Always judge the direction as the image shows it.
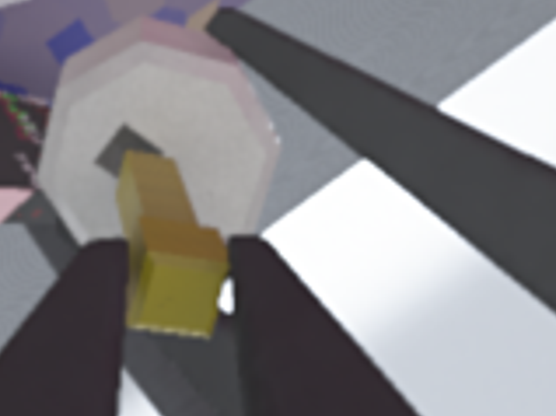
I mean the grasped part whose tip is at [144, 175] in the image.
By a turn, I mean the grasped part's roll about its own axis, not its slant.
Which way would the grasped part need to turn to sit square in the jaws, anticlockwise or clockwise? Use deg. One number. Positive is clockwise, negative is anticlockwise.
-15
